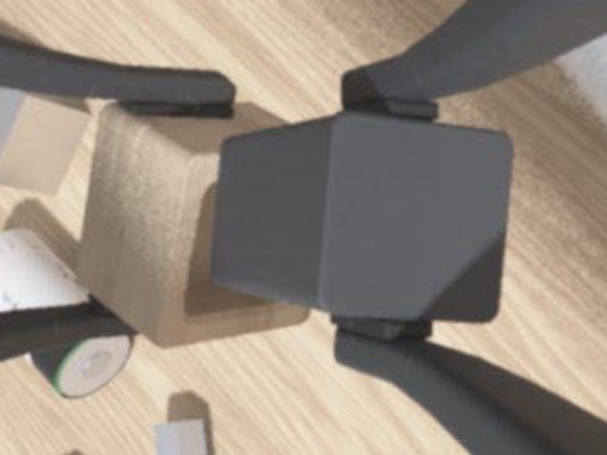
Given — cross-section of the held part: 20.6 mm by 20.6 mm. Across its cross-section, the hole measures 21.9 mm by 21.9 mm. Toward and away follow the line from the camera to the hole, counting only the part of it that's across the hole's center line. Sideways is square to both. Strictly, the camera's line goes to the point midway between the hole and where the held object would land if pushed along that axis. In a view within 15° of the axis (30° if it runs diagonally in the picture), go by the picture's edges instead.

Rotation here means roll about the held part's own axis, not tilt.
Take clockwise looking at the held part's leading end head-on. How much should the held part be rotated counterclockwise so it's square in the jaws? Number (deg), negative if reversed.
-4
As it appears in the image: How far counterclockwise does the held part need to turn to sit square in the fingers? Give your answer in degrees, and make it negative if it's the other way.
+4
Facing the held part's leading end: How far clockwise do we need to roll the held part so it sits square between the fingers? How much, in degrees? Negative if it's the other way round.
+4
